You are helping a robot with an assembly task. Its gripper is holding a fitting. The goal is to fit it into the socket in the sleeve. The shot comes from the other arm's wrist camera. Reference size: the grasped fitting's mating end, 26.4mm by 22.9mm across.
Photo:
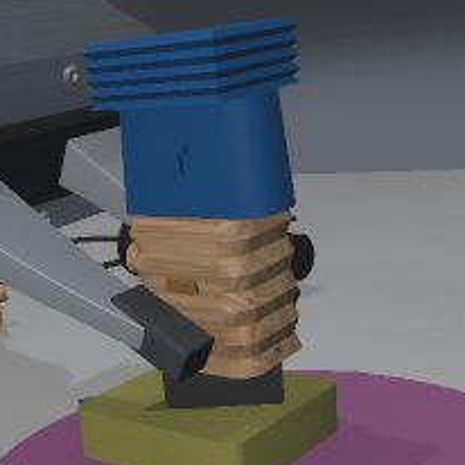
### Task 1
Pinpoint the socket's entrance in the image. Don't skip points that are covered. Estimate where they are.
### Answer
(206, 393)
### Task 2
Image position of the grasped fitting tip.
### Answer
(228, 393)
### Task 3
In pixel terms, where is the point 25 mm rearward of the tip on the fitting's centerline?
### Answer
(217, 288)
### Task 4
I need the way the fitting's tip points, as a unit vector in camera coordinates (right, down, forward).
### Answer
[0.13, 0.91, 0.40]
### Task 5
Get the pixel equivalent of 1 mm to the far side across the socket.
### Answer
1.5
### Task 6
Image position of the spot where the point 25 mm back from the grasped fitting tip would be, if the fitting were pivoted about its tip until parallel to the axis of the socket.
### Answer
(221, 286)
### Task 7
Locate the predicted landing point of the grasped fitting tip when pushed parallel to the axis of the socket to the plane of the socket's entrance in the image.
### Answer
(229, 398)
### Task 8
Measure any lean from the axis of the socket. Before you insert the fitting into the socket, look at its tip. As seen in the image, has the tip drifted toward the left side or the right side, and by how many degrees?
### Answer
The right side, 2.1 degrees
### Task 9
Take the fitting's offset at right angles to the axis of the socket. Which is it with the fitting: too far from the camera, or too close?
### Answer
Too close to the camera, 4.4 mm.
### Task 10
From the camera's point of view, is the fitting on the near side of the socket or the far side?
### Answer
The near side.
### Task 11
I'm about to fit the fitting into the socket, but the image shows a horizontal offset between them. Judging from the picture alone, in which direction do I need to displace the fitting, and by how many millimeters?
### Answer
Left, 5.2 mm.
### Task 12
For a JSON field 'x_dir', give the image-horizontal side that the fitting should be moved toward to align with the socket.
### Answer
left
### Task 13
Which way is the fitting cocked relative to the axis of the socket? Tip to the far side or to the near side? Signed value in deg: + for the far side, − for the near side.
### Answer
2.6
